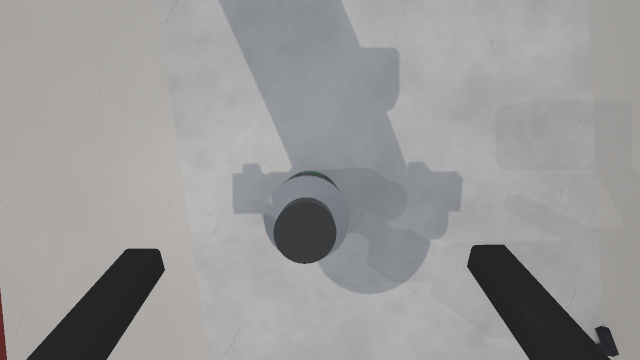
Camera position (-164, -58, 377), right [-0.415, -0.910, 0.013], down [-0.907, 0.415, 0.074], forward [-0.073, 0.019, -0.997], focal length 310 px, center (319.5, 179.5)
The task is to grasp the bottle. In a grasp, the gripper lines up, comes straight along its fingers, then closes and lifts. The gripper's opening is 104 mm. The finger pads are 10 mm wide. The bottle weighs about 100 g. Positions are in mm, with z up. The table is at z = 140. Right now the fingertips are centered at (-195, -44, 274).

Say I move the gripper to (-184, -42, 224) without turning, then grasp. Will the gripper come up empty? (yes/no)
no

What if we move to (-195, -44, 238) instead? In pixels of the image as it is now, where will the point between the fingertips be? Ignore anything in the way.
(316, 232)

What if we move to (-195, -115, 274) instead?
(509, 170)

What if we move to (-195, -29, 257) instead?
(283, 258)

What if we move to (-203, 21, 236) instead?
(199, 302)

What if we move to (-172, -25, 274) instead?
(236, 218)

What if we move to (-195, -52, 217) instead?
(331, 215)

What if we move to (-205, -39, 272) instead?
(315, 285)

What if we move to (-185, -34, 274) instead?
(278, 242)
